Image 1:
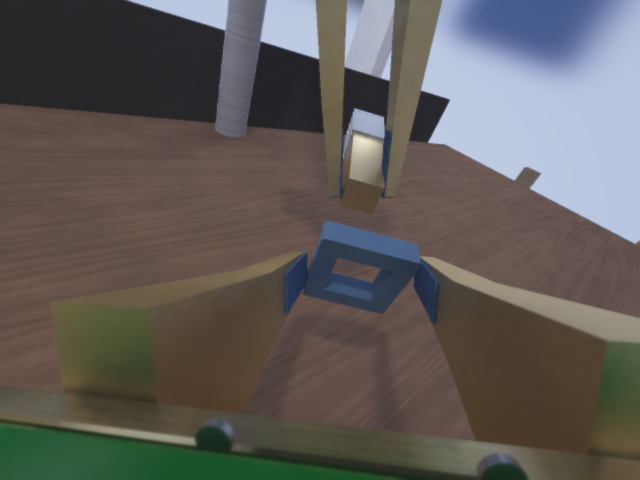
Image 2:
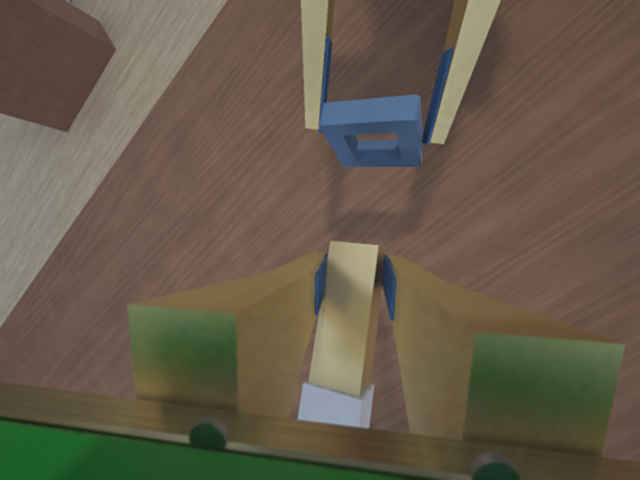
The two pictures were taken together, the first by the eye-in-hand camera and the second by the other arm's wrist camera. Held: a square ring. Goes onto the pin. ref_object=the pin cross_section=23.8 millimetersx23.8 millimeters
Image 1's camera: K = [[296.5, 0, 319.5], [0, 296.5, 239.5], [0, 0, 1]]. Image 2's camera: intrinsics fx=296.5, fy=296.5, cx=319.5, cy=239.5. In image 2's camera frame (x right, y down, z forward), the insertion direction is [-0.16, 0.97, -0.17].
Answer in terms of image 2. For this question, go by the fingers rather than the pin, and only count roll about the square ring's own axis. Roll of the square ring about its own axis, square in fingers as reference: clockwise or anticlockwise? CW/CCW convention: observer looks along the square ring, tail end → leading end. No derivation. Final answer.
clockwise
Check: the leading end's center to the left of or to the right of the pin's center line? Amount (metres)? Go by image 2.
right, 0.0002 m
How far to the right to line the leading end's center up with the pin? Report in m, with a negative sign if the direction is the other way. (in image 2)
-0.0002
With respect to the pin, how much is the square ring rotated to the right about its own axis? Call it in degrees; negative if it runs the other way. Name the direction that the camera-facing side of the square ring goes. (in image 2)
0
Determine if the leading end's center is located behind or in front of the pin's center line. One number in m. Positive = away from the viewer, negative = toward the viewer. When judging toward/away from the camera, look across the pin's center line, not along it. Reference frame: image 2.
0.0014
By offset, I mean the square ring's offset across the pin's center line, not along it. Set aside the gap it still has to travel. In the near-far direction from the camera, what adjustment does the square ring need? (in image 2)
Move it nearer the camera.
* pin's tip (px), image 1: (360, 197)
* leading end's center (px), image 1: (357, 262)
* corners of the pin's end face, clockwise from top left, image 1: (349, 178), (384, 188), (371, 214), (338, 206)
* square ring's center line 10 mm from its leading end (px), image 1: (356, 277)
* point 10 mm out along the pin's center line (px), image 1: (360, 206)
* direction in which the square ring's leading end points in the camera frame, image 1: [0.13, -0.71, 0.69]
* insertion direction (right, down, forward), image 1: [0.12, -0.71, 0.70]
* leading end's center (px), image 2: (373, 147)
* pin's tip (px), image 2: (359, 247)
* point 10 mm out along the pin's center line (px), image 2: (361, 228)
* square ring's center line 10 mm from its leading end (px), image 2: (375, 131)
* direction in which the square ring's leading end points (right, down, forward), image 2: [-0.16, 0.97, -0.17]
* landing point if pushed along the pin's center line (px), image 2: (359, 248)
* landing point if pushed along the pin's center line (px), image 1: (360, 199)
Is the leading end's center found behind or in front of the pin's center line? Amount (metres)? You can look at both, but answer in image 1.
behind, 0.0014 m
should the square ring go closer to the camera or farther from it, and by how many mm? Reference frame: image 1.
closer to the camera, 1.4 mm
